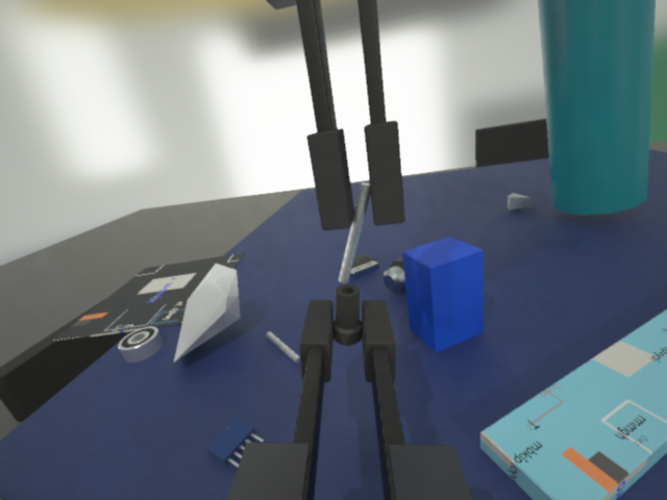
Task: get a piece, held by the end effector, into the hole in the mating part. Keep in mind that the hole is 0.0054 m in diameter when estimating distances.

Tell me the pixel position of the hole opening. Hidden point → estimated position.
[347, 290]

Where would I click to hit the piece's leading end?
[343, 281]

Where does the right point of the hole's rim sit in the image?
[353, 290]

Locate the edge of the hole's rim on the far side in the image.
[347, 287]

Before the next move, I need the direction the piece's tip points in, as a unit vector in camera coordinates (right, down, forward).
[-0.20, 0.90, 0.40]

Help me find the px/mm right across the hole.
2.4

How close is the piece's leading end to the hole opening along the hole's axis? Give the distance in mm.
3.9 mm

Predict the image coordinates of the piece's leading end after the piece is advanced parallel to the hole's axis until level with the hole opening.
[343, 289]

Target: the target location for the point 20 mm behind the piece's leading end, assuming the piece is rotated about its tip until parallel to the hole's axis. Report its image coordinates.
[342, 235]

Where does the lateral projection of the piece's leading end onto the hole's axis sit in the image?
[347, 281]

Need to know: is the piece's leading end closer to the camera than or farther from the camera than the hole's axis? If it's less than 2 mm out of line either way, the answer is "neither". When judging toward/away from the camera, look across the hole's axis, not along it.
neither

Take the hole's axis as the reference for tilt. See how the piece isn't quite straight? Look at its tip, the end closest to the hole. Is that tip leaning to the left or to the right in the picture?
Left

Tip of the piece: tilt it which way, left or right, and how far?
12.6° to the right

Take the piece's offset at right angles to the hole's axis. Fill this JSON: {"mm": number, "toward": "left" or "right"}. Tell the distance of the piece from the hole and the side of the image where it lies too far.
{"mm": 1.8, "toward": "left"}

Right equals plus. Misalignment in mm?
-1.8 mm
